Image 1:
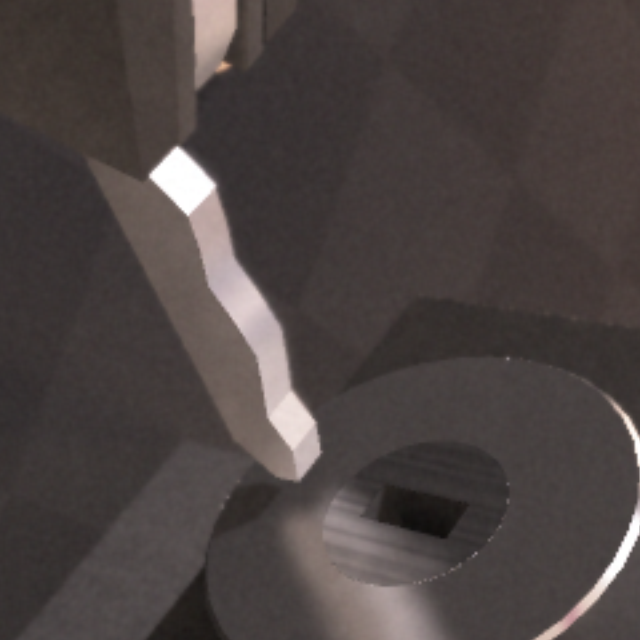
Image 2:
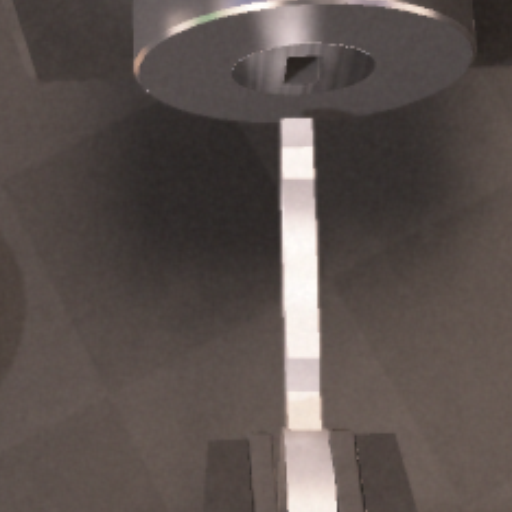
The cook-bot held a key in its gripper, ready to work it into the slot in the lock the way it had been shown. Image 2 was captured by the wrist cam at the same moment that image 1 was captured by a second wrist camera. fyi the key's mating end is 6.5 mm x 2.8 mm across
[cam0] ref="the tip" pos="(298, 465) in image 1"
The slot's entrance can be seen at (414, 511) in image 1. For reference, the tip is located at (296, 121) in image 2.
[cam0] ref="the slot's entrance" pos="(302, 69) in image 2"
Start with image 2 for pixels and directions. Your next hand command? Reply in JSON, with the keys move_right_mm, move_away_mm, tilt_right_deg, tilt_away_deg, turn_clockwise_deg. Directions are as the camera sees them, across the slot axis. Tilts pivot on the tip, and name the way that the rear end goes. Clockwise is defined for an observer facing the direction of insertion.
{"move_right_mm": 0.9, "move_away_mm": -9.0, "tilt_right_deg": 2, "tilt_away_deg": -2, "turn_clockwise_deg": 1}
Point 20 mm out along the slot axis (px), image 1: (304, 274)
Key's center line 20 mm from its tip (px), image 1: (178, 227)
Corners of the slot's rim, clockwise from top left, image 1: (385, 484), (470, 504), (445, 539), (360, 517)
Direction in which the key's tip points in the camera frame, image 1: [0.38, 0.74, 0.56]
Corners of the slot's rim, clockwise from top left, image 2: (287, 56), (323, 55), (317, 82), (283, 83)
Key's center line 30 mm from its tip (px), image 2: (304, 453)
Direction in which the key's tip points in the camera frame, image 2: [0.02, -0.96, 0.29]
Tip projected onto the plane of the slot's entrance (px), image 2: (295, 104)
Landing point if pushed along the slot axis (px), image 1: (307, 482)
